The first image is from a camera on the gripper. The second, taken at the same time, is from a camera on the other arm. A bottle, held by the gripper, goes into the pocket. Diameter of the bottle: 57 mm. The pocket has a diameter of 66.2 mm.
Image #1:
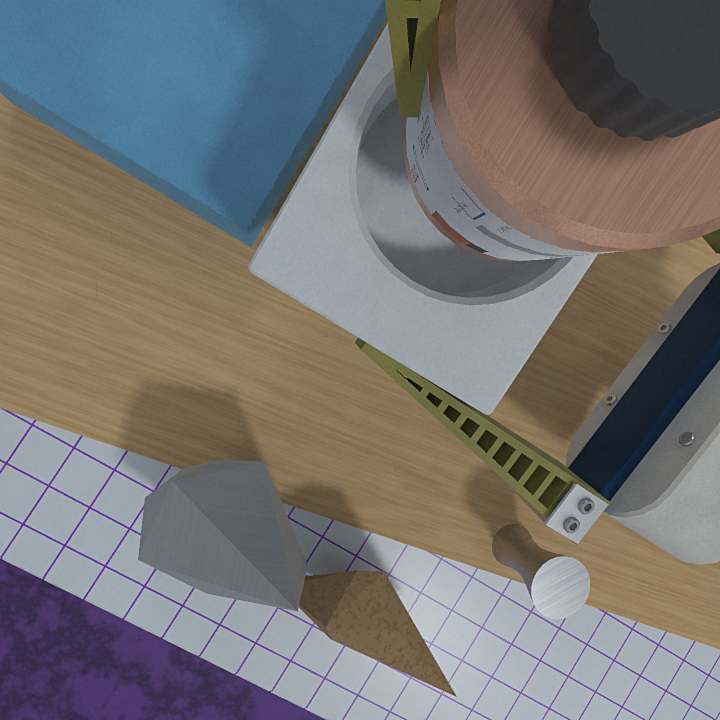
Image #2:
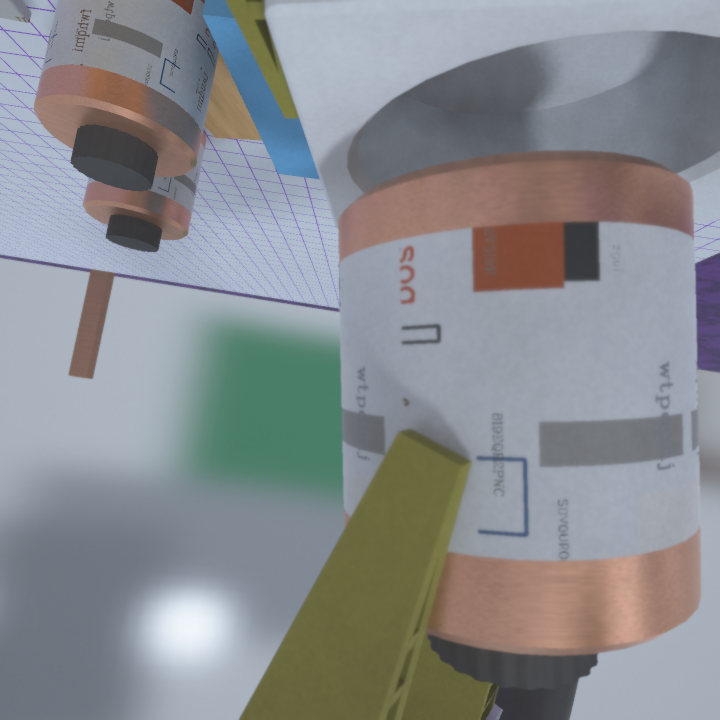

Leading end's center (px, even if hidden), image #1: (517, 145)
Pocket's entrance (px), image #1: (478, 174)
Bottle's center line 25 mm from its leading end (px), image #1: (553, 114)
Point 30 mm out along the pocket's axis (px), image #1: (516, 149)
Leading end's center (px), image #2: (500, 210)
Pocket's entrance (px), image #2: (541, 161)
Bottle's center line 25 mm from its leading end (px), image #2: (503, 353)
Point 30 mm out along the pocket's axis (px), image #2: (545, 326)
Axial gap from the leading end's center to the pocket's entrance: 9.8 mm
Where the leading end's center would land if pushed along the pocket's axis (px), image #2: (499, 155)
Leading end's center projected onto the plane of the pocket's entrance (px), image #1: (504, 153)
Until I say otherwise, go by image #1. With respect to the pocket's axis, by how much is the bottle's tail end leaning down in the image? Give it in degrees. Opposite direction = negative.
-1
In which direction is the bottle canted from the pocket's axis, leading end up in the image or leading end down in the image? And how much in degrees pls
1 deg down
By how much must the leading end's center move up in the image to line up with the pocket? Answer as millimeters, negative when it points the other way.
-5.3
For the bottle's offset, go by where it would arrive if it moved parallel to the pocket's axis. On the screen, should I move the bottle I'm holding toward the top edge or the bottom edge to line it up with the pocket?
bottom
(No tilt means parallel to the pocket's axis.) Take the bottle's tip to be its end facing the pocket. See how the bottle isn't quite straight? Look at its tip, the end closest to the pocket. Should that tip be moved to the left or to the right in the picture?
Left
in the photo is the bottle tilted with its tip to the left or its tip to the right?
right
